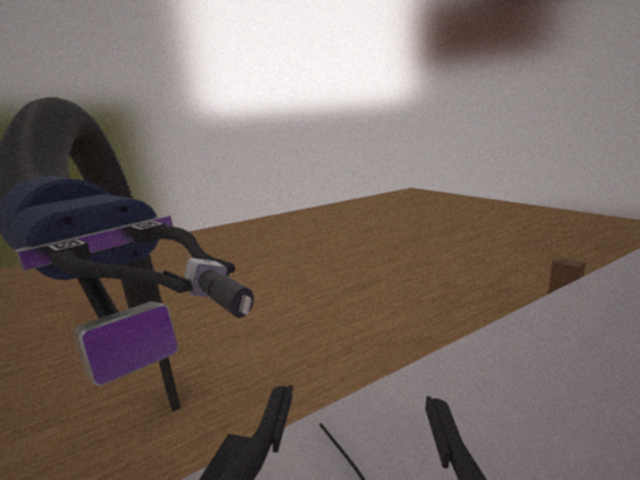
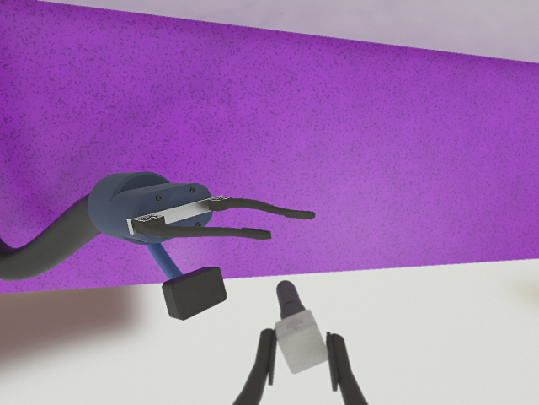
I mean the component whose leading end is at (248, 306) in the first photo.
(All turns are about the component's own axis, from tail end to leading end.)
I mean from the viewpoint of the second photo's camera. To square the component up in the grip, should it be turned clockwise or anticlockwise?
clockwise
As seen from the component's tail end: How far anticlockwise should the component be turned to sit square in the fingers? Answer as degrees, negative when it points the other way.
-24
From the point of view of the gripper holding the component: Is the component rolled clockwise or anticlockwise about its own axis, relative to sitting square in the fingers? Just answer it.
anticlockwise
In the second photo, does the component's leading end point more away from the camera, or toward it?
away
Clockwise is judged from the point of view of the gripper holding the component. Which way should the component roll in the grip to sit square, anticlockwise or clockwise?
clockwise
